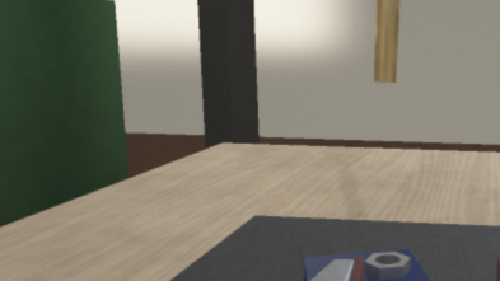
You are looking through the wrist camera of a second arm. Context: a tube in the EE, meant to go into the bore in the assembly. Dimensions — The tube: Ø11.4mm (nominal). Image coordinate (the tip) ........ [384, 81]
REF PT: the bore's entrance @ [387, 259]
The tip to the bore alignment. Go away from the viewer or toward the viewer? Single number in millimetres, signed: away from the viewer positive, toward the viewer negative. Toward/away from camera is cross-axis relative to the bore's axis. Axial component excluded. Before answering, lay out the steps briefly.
Tip at [384, 81], bore at [387, 259]
Gap along the axis ≈ 87.8 mm
Pushed straight in, it lands at [384, 247]
Its miss has a component of 12.0 px away from the viewer
Scale that way ≈ 0.7 px/mm
Offset = 12.0 / 0.7 = 17.1 mm
Answer: -17.1
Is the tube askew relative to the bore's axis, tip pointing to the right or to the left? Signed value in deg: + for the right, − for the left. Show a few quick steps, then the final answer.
Tip at [384, 81]
30 mm back along its center line: [387, 20]
If it were straight, that would be at [384, 20]
The difference has a component of 2.6 px to the right
At about 2.03 px/mm, that's 2.6 / 2.03 = 1.3 mm
Its tail end leans asin(1.3 / 30) = 2° that way, so its tip points to the left
Answer: -2
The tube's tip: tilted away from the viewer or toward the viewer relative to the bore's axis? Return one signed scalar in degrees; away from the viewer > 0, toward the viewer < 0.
2
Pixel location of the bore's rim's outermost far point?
[387, 254]
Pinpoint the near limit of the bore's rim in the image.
[387, 264]
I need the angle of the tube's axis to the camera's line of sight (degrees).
84 deg
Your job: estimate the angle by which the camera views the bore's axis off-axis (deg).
69 deg
